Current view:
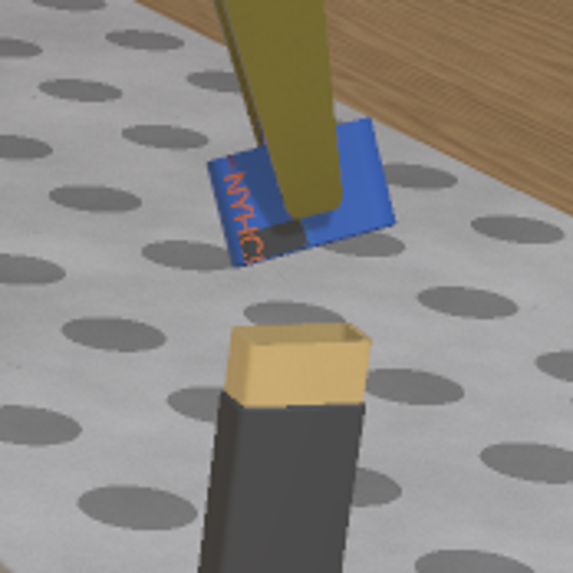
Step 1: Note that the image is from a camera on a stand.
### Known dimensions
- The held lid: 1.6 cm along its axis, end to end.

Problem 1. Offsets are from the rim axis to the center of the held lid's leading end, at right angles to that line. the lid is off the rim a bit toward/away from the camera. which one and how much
away, 10.0 mm
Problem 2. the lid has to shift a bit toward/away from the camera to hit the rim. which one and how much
toward, 10.0 mm
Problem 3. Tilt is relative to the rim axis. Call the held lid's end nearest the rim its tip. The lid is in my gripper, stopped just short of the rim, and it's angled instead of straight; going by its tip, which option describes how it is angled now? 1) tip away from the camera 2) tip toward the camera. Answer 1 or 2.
2
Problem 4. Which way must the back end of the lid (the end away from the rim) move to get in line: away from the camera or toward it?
Toward it
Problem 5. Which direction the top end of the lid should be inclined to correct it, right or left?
It should be inclined to the right.
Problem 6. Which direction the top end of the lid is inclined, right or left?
It is inclined to the left.
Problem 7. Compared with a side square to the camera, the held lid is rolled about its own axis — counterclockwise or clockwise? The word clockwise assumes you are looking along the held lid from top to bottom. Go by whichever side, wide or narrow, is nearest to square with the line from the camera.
counterclockwise
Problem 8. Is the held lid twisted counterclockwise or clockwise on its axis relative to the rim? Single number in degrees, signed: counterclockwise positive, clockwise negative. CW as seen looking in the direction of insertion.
-19
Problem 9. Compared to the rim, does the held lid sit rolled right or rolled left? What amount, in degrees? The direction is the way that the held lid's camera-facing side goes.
19 deg left
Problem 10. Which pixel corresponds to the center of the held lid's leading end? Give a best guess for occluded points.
(313, 247)
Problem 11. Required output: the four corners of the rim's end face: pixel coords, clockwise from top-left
(228, 326), (350, 321), (375, 341), (252, 345)
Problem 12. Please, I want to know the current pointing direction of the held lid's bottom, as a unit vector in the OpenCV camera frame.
[0.26, 0.96, 0.12]
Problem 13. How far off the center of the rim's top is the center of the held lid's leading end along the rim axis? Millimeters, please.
10.2 mm
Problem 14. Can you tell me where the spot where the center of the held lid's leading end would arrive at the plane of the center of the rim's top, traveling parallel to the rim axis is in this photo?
(305, 313)
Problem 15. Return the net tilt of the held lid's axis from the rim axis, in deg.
27
